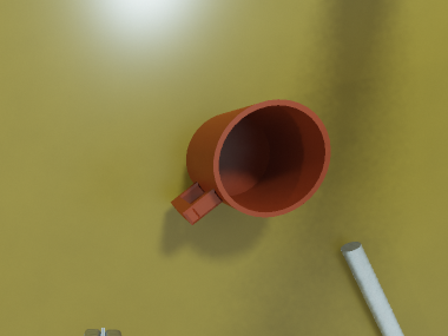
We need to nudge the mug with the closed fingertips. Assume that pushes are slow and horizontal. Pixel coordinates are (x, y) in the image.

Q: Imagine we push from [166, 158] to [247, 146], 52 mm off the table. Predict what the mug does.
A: It slides, and turns clockwise by about 20° (seen from above).
